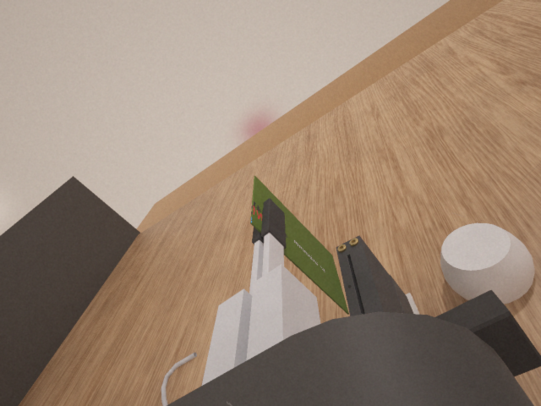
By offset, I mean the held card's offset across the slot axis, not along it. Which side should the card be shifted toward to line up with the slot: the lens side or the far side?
the lens side
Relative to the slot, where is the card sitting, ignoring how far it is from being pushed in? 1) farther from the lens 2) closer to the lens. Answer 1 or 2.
1
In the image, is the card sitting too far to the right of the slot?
No
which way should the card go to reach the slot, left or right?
right
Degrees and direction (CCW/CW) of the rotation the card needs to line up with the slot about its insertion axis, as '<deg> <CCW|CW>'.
4 CW
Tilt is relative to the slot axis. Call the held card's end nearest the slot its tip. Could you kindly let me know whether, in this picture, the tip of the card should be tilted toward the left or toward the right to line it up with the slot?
The tip should be tilted toward the left.
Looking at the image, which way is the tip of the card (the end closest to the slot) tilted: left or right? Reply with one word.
right
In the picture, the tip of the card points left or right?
right
